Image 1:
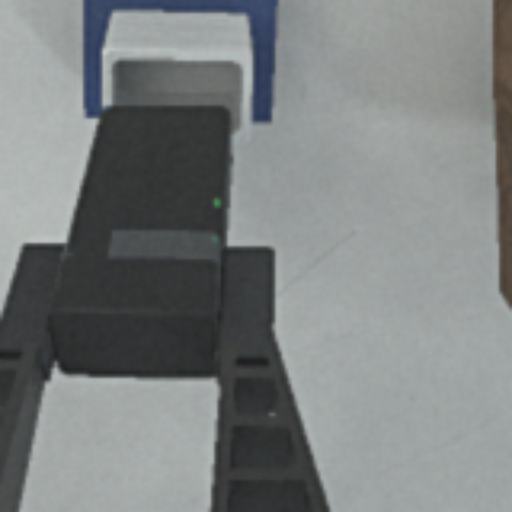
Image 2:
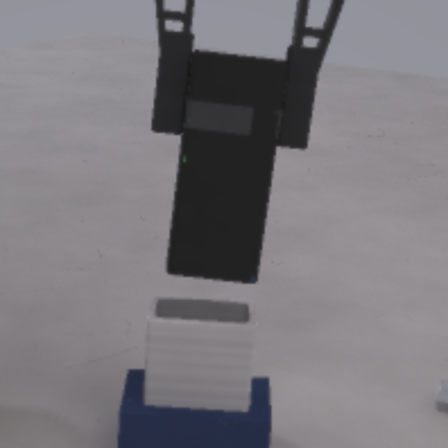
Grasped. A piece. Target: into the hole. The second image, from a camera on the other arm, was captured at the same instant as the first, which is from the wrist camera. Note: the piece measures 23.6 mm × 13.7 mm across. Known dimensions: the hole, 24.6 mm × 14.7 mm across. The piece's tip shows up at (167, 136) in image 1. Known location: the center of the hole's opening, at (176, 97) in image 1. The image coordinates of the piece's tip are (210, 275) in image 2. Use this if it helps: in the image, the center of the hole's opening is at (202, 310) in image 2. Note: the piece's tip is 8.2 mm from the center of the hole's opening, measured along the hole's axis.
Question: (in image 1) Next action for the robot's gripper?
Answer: Swing the piece's back end 3 degrees right and 10 degrees to the near side, pivoting on its tip. Twist it 3 degrees clockwise, as seen from its back end. Move the piece 1.3 mm right and 4.6 mm to the near side. Then guide it straight in.
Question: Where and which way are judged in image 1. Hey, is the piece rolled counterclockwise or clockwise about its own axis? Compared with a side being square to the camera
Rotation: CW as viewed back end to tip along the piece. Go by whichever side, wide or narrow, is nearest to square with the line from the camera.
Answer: counterclockwise
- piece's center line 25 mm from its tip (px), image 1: (153, 219)
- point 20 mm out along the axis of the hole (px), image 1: (174, 139)
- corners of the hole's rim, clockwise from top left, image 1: (111, 58), (243, 61), (241, 134), (111, 131)
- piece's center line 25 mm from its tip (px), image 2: (223, 179)
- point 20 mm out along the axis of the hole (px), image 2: (207, 236)
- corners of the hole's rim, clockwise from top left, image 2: (157, 298), (249, 304), (249, 323), (153, 317)
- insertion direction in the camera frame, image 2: [-0.04, 0.89, 0.46]
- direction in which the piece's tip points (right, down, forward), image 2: [-0.11, 0.95, 0.30]
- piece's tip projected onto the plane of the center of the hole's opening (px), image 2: (208, 305)
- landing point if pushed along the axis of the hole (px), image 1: (168, 119)
